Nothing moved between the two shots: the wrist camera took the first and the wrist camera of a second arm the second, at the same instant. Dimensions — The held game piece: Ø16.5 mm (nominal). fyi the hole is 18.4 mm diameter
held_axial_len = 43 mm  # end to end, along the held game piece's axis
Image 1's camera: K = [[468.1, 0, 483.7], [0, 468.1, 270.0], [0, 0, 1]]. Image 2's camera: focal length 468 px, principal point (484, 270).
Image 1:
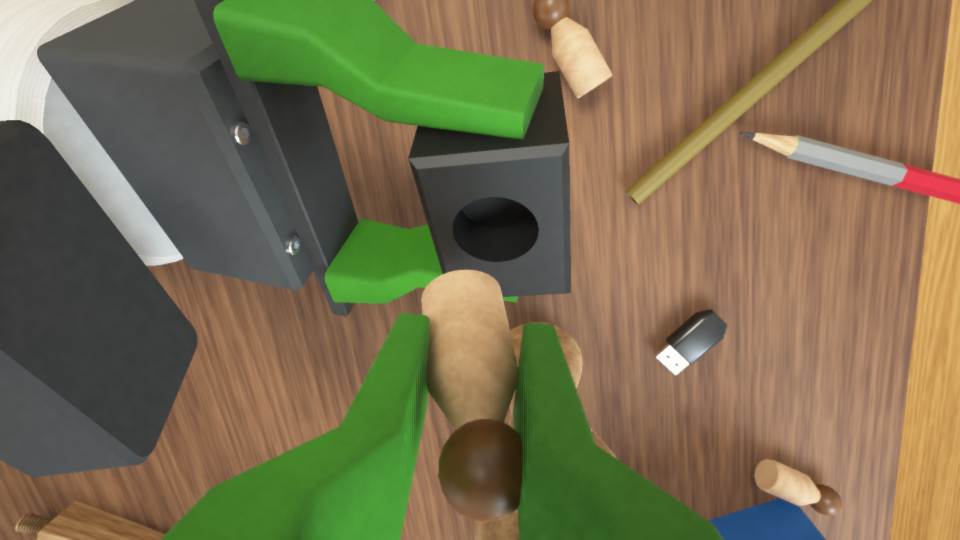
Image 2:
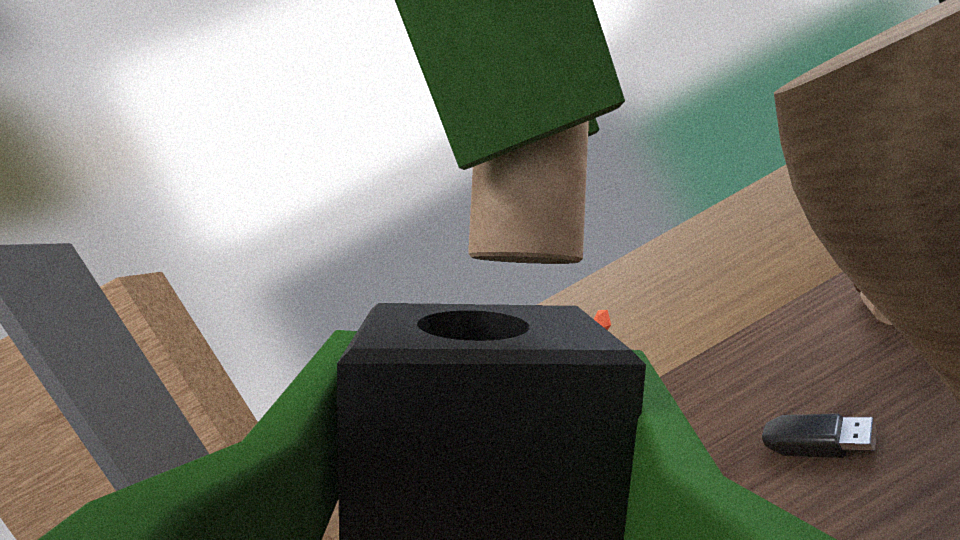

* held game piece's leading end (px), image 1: (461, 295)
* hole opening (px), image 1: (495, 231)
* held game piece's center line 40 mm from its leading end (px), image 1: (489, 498)
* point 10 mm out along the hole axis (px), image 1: (493, 265)
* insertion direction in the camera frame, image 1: [0.05, -0.73, 0.69]
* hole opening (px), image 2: (473, 323)
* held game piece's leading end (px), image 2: (524, 260)
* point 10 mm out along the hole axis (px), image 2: (475, 263)
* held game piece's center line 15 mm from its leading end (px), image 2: (529, 157)
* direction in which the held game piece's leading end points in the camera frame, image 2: [-0.05, 1.00, -0.04]
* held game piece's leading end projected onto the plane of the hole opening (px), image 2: (521, 337)
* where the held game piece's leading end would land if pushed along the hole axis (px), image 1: (465, 255)
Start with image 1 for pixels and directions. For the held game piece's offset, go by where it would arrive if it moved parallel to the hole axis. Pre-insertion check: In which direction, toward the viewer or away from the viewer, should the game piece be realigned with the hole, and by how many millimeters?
Toward the viewer, 8.0 mm
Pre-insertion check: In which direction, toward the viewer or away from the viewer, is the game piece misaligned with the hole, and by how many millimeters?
Away from the viewer, 8.0 mm
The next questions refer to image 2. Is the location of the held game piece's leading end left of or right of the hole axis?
right
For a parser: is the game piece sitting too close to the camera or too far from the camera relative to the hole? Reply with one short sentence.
It is too close to the camera.
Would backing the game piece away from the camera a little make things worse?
No
